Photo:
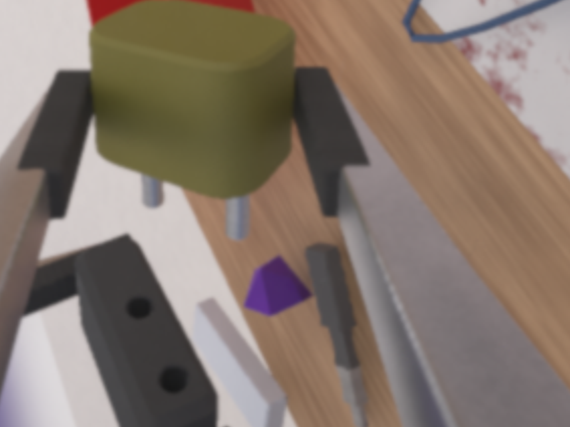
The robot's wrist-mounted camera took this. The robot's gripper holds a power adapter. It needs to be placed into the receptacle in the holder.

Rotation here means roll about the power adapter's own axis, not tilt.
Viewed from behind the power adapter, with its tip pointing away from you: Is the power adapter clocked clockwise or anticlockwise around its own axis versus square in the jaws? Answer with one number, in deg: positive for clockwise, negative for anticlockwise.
31
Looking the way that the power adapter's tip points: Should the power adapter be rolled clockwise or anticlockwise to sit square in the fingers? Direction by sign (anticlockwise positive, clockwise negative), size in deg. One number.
31
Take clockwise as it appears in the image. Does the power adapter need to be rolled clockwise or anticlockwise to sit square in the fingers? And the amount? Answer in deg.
31° anticlockwise
